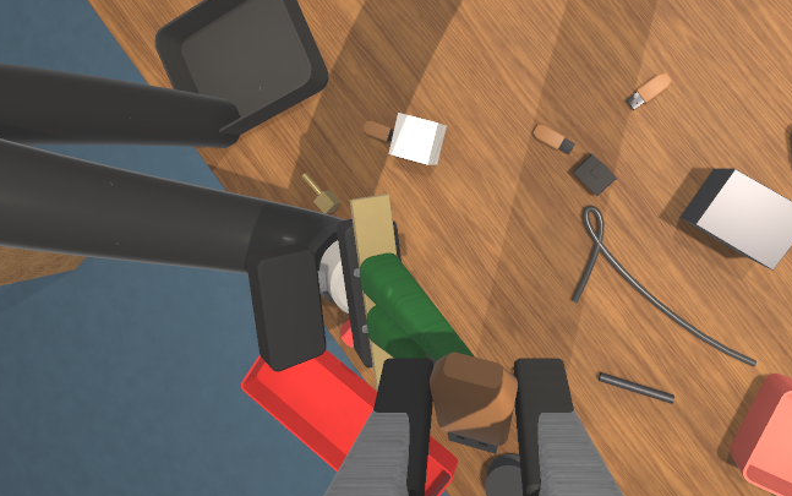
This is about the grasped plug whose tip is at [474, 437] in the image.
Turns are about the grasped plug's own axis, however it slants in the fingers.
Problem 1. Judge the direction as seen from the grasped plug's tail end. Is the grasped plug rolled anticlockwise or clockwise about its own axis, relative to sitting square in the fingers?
Clockwise

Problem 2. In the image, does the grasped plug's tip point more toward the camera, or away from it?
Away
